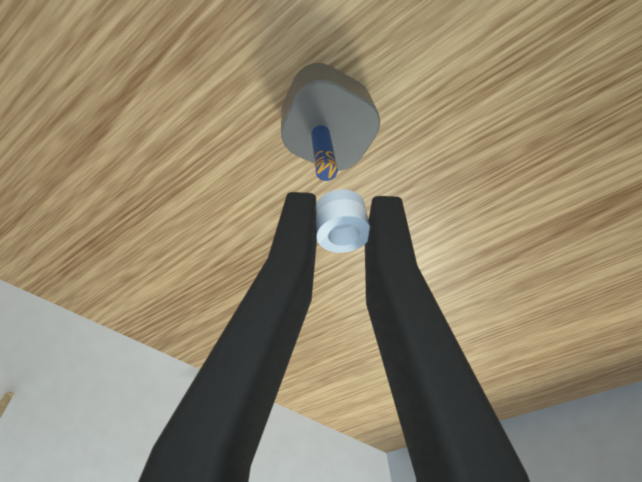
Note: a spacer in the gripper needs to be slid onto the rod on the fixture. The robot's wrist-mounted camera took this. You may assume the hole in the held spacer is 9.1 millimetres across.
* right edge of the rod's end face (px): (336, 170)
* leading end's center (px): (339, 208)
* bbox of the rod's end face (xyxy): [317, 164, 336, 180]
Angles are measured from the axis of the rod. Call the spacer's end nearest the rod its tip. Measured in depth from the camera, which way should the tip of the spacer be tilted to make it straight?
Away from the camera
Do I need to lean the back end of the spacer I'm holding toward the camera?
Yes.
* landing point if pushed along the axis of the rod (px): (333, 173)
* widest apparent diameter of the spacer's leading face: 51 px
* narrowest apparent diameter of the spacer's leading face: 36 px
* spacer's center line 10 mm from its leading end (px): (343, 232)
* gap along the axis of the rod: 20 mm
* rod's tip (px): (326, 172)
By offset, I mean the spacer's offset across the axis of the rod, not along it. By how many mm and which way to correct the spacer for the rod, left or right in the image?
2 mm left
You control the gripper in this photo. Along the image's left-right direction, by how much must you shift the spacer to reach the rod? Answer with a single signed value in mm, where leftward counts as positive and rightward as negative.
+2 mm
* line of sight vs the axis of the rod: 32°
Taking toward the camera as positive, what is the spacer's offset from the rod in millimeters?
-1 mm
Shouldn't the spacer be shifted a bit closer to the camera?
Yes
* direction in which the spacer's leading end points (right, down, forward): [-0.08, -0.75, 0.65]
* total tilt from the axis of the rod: 6°
